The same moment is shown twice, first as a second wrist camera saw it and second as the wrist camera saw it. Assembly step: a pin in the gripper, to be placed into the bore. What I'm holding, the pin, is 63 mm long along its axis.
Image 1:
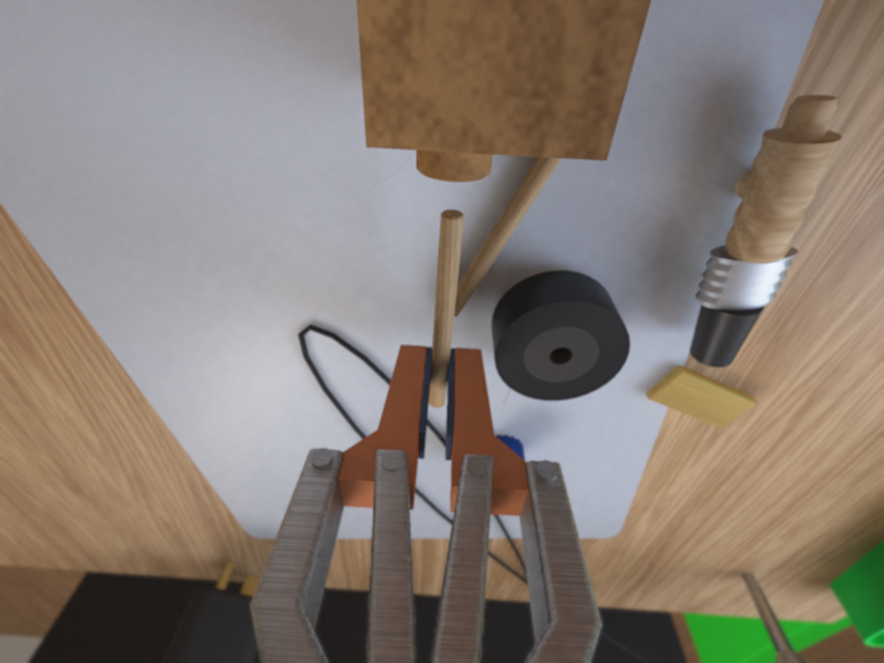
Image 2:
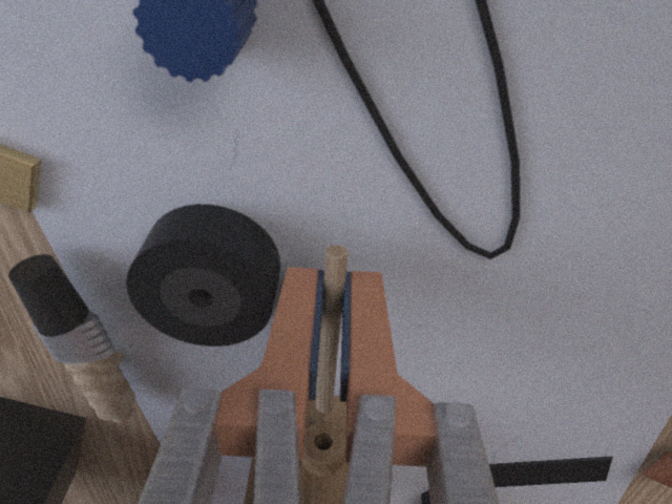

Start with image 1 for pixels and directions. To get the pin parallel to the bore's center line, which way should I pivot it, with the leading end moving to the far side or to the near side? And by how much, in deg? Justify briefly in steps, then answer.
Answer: Leading end at [452, 213]
50 mm back along its center line: [439, 372]
If it were straight, that would be at [442, 372]
The difference has a component of 0.1 px to the near side
At about 2.32 px/mm, that's 0.1 / 2.32 = 0.0 mm
Its rear end leans asin(0.0 / 50) = 0° that way
Answer: 0°
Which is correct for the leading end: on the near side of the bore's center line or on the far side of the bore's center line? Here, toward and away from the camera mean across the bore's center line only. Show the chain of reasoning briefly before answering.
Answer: Image 1: leading end at [452, 213], bore at [453, 170]
Image 2: leading end at [324, 406], bore at [323, 441]
Let g be the gap along the axis, d the offset away from image 1's camera, and s the offset to the right in image 1
s ≈ 0.3 mm
In image 1 it looks 9.2 mm out along the axis: 0.95 g - 0.3 d = 9.2
In image 2 it looks 10.4 mm out along the axis: 0.5 g + 0.86 d = 10.4
Solving: g = 11.4 mm, d = 5.5 mm
Answer: Far side
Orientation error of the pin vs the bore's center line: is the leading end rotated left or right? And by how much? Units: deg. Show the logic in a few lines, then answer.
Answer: Leading end at [452, 213]
50 mm back along its center line: [439, 372]
If it were straight, that would be at [442, 372]
The difference has a component of 3.3 px left
At about 3.33 px/mm, that's 3.3 / 3.33 = 1.0 mm
Its rear end leans asin(1.0 / 50) = 1° that way, so its leading end points right
Answer: 1° right
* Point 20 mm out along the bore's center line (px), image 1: [448, 259]
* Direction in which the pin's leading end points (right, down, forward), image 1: [0.06, -0.78, -0.62]
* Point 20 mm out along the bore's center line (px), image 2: [325, 405]
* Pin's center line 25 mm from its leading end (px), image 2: [328, 355]
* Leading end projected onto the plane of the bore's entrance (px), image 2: [323, 426]
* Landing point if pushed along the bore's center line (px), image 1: [455, 161]
